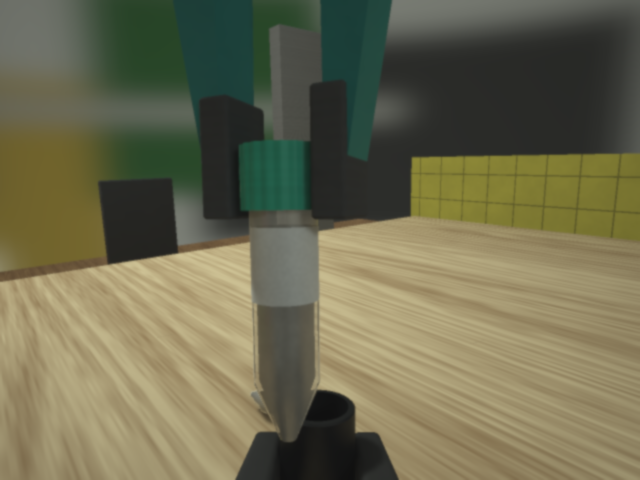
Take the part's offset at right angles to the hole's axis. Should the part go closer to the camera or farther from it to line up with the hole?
Farther
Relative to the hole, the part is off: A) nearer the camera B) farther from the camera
A
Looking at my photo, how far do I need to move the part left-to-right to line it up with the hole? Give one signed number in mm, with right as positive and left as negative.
+6.5 mm
